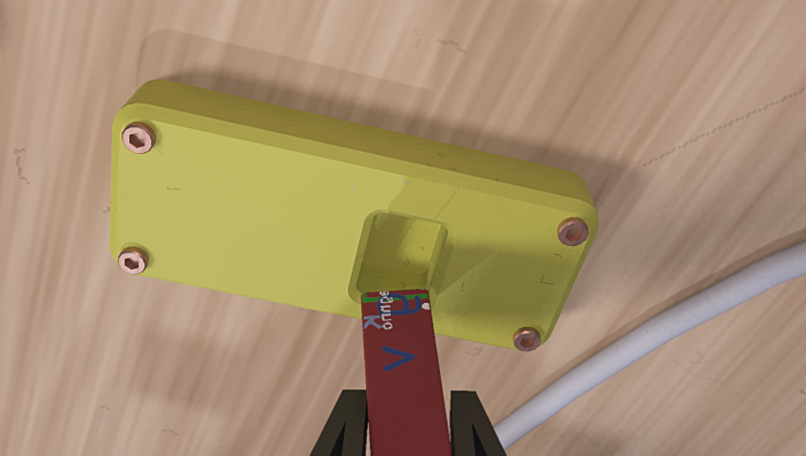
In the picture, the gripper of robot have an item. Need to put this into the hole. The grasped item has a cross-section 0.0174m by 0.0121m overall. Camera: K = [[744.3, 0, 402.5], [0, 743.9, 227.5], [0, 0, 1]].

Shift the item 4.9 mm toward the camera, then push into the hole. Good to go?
Not yet. Swing the item's tail end 7° left and 14° toward the camera, pivoting on its tip. Twist it 13° clockwise, as seen from its tail end. Then make that move, and slide it straight in.
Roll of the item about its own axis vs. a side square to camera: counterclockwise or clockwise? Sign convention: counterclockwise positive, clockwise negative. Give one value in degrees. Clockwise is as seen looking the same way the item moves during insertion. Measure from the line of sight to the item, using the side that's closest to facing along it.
-3
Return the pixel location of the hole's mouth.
(400, 265)
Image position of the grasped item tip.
(394, 317)
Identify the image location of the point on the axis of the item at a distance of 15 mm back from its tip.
(401, 387)
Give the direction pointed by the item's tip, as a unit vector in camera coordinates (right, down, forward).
[-0.09, -0.73, 0.68]
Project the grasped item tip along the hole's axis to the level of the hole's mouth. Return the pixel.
(396, 284)
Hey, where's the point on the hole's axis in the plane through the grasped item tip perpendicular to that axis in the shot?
(399, 296)
